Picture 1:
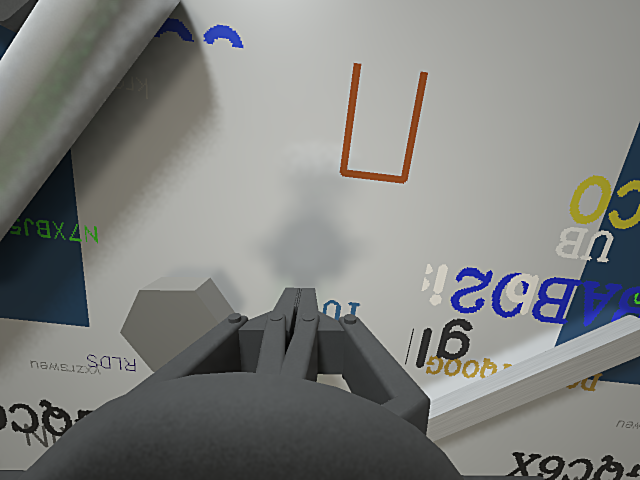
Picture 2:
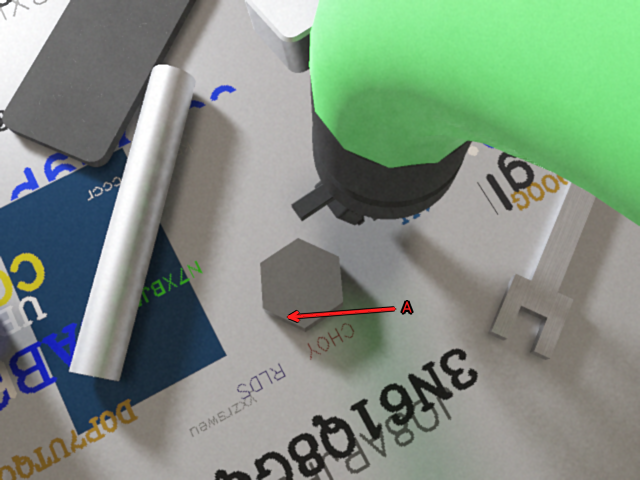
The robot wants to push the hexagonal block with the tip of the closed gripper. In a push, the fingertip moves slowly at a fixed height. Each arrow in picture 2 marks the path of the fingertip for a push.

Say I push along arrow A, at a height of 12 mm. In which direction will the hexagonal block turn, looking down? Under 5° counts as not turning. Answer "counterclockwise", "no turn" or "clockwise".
clockwise

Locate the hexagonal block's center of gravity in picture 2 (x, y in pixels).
[301, 285]
